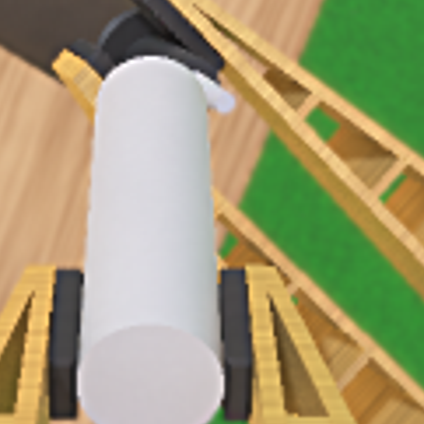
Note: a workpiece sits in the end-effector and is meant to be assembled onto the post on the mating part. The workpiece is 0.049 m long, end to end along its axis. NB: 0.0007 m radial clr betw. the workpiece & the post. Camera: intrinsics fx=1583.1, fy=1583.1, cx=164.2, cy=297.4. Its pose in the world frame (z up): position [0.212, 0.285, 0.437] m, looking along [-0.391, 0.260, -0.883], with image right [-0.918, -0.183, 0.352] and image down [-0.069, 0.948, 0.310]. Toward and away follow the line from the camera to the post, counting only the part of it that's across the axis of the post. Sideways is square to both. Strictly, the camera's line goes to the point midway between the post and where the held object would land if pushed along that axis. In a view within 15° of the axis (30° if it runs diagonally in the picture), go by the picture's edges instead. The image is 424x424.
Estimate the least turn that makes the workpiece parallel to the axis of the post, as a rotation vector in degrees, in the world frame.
[18, -17, 0]

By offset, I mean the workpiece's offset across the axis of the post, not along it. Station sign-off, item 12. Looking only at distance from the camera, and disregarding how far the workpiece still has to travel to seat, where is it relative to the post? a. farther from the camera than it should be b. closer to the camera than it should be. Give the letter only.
b

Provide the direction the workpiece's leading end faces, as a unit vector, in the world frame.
[-0.29, -0.29, -0.91]

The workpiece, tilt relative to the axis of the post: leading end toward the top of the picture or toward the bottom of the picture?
up

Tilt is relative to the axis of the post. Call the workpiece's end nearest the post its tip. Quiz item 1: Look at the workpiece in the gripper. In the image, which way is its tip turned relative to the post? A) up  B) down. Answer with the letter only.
A

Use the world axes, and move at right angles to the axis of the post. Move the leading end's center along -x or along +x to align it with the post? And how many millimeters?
-x, 9 mm

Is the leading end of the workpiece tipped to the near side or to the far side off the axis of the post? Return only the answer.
far side

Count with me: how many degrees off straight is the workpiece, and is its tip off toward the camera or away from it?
11 degrees, away from the camera.

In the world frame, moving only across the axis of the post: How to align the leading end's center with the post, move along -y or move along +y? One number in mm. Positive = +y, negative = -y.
-1
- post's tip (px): (225, 103)
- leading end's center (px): (151, 106)
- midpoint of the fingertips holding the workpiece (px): (150, 295)
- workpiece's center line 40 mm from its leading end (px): (150, 321)
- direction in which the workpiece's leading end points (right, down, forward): [0.00, -0.54, 0.84]
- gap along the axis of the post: 2 mm
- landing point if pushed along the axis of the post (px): (143, 101)
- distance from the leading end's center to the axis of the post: 9 mm
